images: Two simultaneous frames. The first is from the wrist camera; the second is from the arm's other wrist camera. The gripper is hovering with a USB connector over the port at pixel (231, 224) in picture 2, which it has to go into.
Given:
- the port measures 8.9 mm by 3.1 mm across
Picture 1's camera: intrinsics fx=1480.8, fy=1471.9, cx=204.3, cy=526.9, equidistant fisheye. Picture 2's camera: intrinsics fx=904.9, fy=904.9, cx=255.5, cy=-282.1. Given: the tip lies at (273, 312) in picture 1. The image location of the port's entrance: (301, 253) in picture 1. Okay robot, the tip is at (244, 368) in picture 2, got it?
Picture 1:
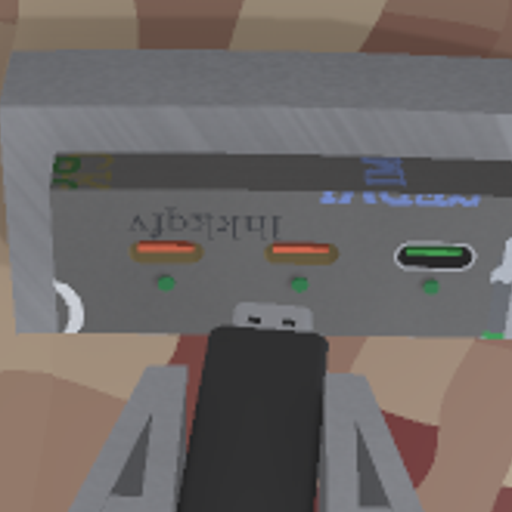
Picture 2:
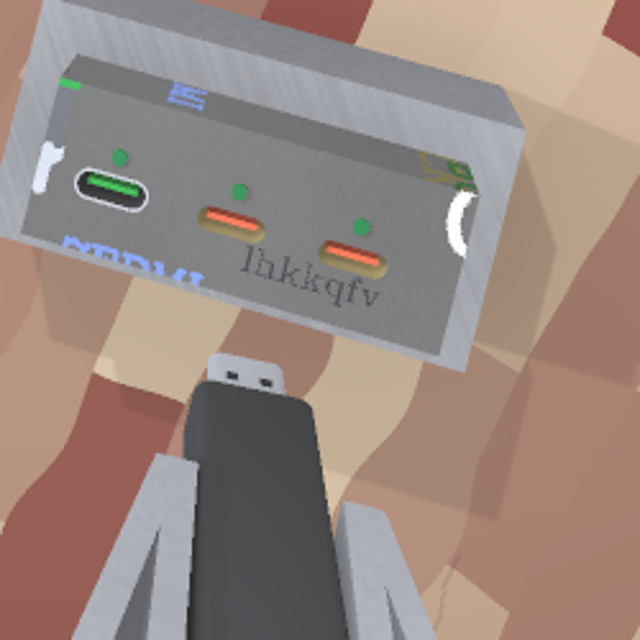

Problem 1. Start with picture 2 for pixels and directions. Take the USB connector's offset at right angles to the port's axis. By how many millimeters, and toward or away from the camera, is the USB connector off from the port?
5.0 mm away from the camera.
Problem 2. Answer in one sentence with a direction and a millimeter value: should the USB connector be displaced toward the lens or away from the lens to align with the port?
It should be displaced 5.0 mm toward the lens.
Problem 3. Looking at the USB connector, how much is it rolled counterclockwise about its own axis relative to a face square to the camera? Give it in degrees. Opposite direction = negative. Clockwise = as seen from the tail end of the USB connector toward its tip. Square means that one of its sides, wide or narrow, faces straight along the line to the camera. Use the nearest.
-18
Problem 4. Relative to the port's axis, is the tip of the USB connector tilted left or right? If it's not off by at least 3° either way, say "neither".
left
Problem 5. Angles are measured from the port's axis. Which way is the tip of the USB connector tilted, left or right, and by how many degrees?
Left, 7 degrees
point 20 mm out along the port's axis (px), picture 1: (311, 356)
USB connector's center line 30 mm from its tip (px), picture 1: (247, 505)
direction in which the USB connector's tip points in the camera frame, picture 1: [0.11, -0.70, 0.71]
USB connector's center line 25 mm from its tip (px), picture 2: (259, 596)
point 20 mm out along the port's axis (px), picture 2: (215, 327)
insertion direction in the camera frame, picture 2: [0.05, 0.02, 1.00]
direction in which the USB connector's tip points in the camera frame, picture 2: [-0.06, -0.01, 1.00]
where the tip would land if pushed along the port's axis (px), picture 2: (254, 267)
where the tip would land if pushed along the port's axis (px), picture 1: (267, 221)
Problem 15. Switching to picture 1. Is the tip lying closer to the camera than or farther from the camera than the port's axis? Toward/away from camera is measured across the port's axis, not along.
closer
